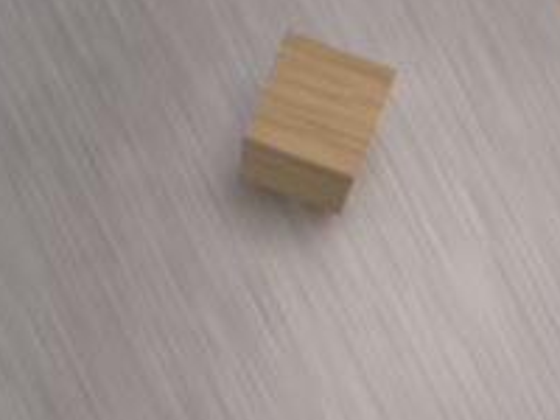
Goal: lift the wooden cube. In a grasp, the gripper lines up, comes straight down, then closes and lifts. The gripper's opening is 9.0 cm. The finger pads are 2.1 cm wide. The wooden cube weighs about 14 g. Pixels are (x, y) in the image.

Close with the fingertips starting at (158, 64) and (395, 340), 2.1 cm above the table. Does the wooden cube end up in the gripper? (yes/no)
no
